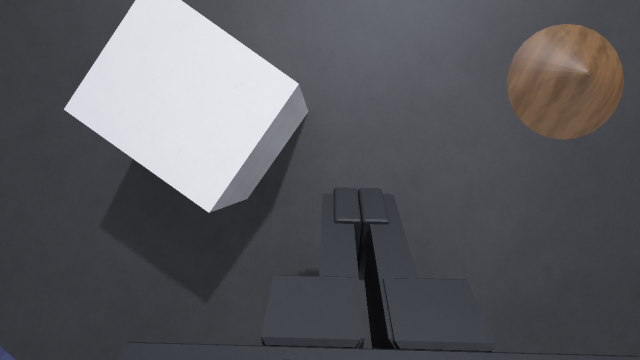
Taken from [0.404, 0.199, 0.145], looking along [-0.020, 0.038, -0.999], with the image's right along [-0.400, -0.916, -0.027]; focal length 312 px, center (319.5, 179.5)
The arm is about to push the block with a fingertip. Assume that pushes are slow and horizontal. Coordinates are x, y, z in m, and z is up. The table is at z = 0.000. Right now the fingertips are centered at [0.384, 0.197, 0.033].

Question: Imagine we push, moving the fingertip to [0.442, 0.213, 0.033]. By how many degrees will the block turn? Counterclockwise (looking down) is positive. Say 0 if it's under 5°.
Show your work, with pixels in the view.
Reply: The push goes from [355, 217] to [248, 86].
In the view, it goes mostly up.
The center of mass is at [208, 110]. Projected to the push's height, it's at [197, 105].
The push's line passes right of the center of mass.
Pushing up, right of the center of mass, turns it counterclockwise.
Answer: 33

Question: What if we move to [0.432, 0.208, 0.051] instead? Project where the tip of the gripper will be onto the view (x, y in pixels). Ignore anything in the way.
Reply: [261, 94]

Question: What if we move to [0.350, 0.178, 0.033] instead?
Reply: [440, 283]

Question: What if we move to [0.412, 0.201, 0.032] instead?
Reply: [315, 151]

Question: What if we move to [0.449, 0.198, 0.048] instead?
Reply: [273, 34]
